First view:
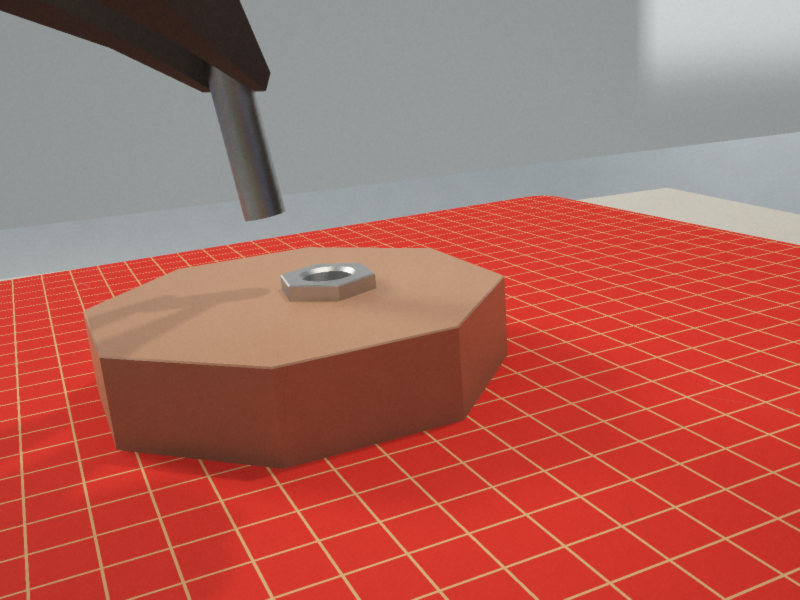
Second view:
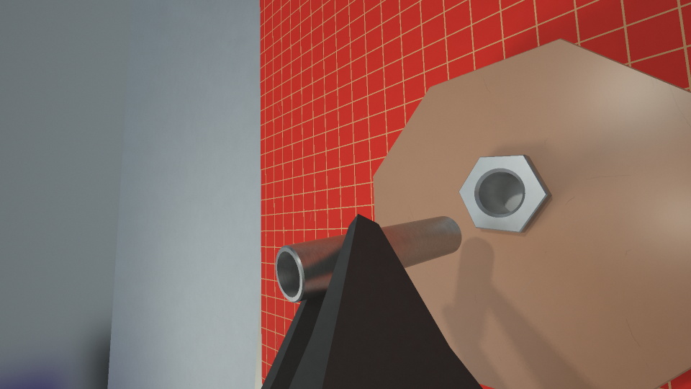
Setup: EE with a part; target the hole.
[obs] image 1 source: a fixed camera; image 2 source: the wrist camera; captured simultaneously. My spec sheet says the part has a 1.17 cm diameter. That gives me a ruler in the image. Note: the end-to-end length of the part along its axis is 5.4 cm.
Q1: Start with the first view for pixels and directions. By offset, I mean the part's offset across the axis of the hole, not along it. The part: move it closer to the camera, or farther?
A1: Closer
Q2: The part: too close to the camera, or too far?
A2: Too far
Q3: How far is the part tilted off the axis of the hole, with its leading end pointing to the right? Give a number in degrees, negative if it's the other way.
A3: 7.7
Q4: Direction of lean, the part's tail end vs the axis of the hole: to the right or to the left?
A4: Left
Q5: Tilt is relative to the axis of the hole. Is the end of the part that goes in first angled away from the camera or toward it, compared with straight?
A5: toward
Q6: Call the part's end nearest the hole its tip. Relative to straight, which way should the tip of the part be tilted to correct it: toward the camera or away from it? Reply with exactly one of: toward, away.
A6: away
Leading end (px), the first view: x=265, y=215
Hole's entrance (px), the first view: x=326, y=273
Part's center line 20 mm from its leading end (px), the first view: x=246, y=145
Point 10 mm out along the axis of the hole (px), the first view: x=323, y=238
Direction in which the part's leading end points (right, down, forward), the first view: [0.21, 0.95, 0.24]
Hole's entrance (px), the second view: x=498, y=192
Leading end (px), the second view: x=444, y=234
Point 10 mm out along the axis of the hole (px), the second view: x=485, y=191
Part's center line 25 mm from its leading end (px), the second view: x=387, y=249
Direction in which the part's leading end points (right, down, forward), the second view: [0.77, -0.07, 0.63]
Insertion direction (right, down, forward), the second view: [0.72, 0.05, 0.69]
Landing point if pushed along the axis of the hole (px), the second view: x=469, y=233
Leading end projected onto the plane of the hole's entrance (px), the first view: x=272, y=274
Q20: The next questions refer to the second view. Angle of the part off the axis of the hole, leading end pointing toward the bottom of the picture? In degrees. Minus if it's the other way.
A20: -6.7
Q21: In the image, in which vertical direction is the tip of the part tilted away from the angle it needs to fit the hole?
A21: Up
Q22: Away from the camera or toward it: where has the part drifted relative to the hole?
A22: Away from it
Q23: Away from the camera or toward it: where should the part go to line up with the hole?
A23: Toward it
